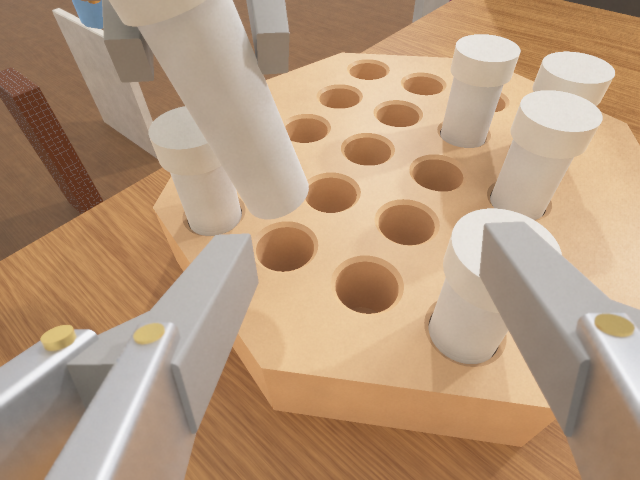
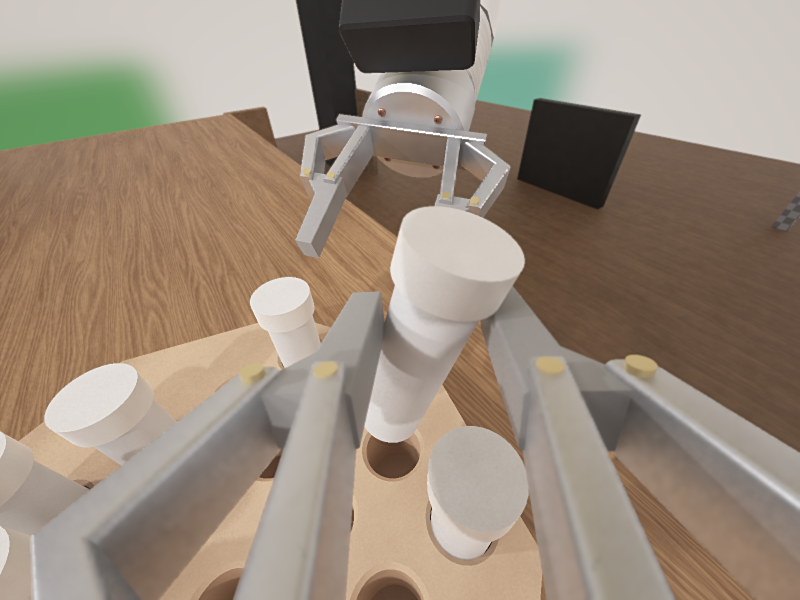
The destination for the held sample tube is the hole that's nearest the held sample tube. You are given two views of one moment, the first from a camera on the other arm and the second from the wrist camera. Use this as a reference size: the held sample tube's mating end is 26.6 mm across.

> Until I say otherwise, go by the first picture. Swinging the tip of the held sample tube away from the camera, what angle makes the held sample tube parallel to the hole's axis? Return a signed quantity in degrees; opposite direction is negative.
0

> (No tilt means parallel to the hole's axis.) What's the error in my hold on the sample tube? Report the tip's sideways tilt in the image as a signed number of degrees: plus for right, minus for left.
15°

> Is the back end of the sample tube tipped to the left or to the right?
left
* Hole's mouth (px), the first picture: [284, 245]
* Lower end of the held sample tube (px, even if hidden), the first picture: [278, 196]
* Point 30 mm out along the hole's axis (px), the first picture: [278, 198]
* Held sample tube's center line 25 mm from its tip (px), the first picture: [254, 149]
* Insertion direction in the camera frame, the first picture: [0.02, 0.66, 0.75]
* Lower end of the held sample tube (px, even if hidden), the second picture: [389, 413]
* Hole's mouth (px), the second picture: [393, 447]
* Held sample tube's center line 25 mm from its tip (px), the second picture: [402, 382]
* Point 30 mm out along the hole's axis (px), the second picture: [389, 417]
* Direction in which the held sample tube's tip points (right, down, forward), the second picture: [-0.22, 0.71, 0.67]
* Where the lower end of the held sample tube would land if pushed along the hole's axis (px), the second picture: [393, 445]
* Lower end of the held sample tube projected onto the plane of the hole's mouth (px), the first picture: [285, 247]

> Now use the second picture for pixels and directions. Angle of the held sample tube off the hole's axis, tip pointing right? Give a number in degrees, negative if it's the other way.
-14

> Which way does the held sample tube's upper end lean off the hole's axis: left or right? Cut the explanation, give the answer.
Right
